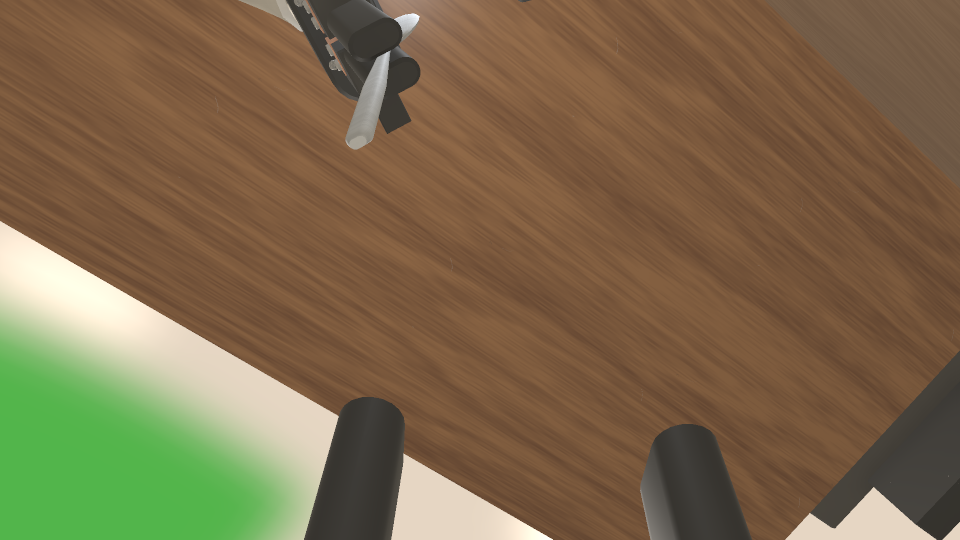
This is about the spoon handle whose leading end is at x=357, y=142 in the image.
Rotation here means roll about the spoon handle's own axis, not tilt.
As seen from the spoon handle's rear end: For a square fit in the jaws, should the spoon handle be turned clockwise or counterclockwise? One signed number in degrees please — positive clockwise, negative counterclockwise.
-5.4
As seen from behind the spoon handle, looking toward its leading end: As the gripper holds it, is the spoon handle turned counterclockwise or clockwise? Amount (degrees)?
clockwise, 5.4°
